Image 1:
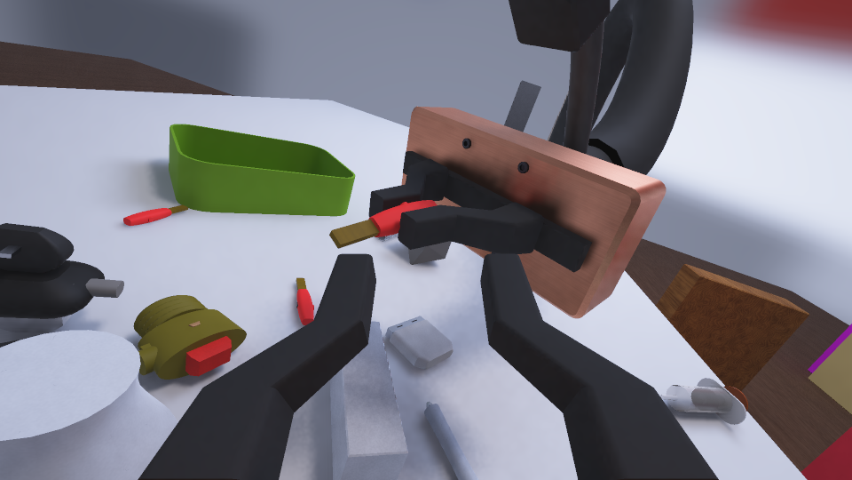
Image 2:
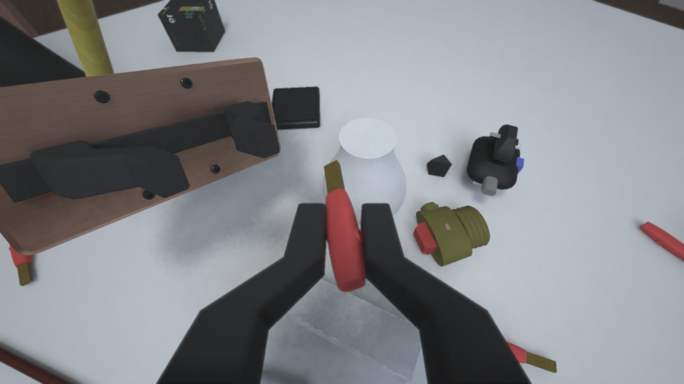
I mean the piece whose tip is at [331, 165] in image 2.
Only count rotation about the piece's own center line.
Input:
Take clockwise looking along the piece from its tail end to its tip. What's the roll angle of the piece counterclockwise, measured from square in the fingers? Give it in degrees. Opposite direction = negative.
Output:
28
